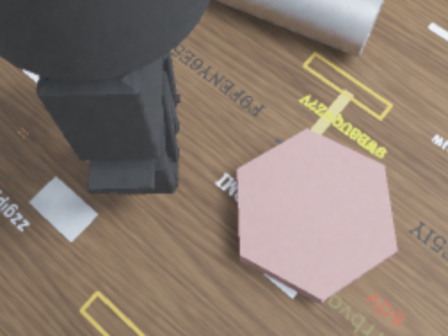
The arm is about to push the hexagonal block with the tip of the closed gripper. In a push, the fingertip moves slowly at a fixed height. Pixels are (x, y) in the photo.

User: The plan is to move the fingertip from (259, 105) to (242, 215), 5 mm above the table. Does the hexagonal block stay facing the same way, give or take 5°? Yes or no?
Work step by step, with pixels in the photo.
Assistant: In the photo, it goes mostly down.
The center of mass is at (313, 212).
The push's line passes left of the center of mass.
Pushing down, left of the center of mass, turns it counterclockwise.
Answer: No
